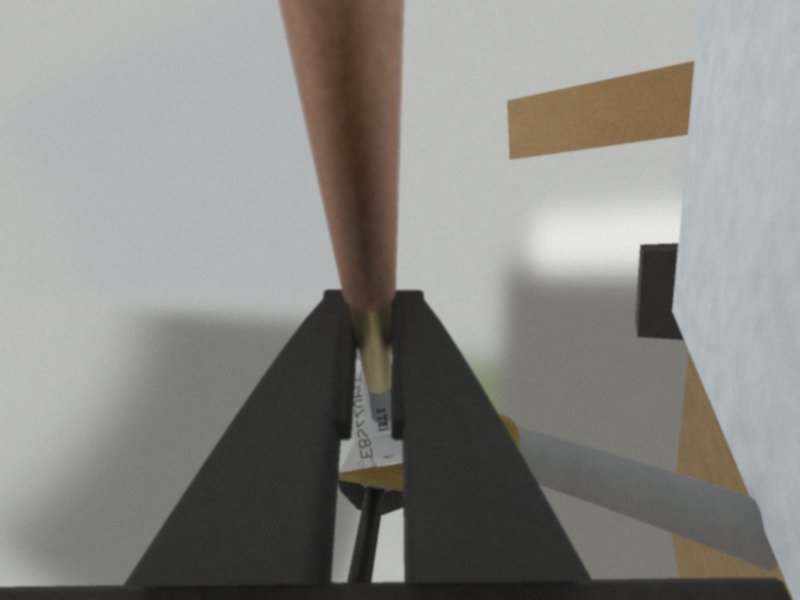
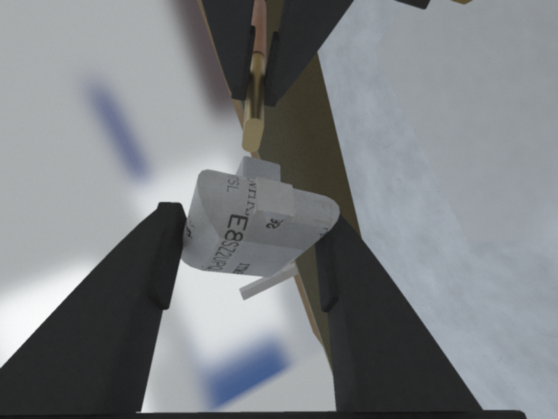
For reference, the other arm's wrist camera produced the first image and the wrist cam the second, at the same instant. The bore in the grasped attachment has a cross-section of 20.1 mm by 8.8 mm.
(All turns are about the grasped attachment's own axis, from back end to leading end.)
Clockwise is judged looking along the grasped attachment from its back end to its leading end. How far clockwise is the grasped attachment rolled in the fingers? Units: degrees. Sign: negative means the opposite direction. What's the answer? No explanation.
+19
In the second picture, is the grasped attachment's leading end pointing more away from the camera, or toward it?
Away
